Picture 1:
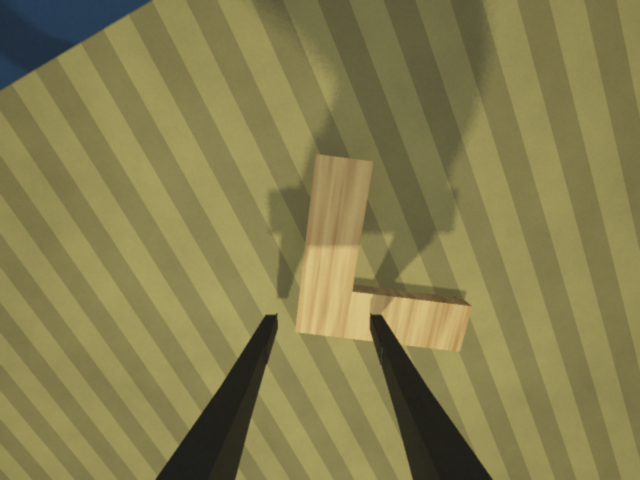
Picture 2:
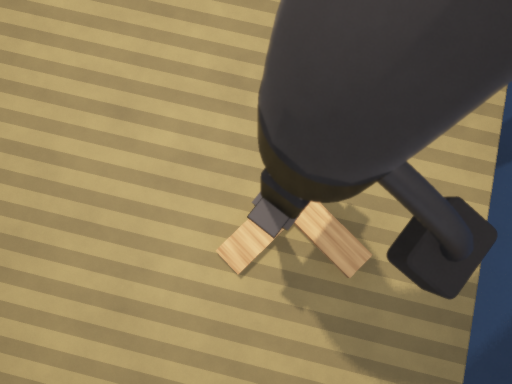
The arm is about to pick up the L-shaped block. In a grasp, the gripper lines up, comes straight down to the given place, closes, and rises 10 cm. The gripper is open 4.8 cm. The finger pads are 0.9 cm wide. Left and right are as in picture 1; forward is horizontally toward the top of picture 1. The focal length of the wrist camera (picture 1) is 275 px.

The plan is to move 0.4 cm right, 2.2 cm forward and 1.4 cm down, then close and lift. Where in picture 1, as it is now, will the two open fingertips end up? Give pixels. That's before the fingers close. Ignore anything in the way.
(288, 272) and (375, 272)

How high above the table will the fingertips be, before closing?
0.6 cm

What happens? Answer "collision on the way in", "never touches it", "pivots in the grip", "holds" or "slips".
holds

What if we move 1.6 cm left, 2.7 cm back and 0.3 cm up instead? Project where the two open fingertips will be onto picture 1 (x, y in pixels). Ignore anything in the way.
(249, 369) and (338, 370)

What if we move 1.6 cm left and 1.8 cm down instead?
(255, 304) and (337, 304)

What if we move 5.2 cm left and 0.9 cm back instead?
(180, 335) and (270, 336)

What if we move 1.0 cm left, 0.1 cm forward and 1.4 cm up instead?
(250, 334) and (352, 334)

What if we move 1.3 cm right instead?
(303, 320) and (394, 320)
